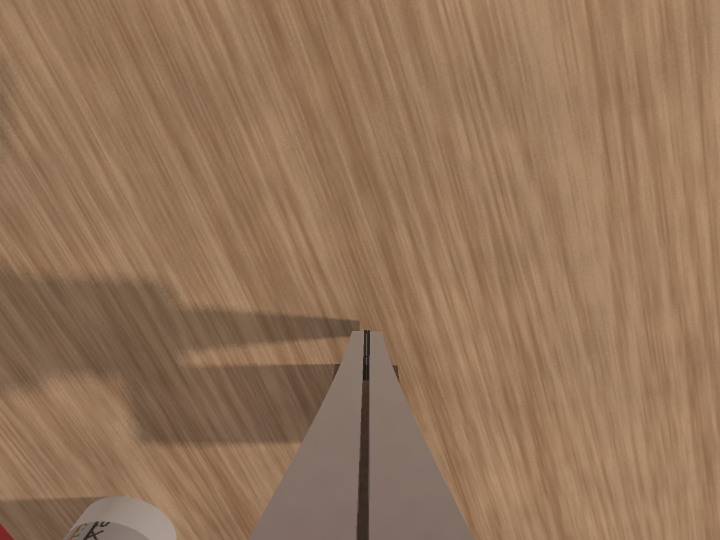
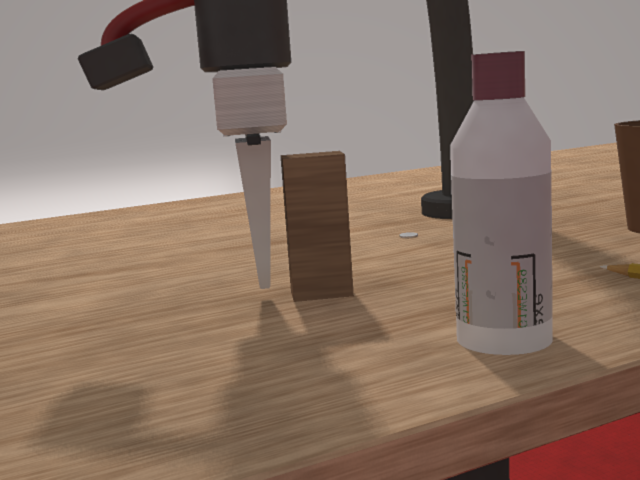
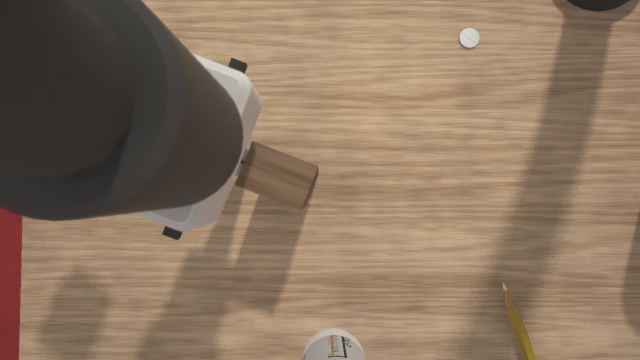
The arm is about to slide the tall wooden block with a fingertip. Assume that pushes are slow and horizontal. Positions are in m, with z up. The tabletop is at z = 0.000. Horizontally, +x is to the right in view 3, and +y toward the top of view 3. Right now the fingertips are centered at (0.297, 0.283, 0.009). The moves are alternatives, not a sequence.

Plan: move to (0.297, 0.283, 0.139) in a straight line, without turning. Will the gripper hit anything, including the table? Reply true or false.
false

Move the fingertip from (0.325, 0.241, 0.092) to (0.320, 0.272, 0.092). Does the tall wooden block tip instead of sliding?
Yes

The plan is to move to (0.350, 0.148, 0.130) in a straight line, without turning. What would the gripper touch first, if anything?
The tall wooden block

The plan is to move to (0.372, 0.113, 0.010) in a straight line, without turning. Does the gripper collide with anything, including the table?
Yes.
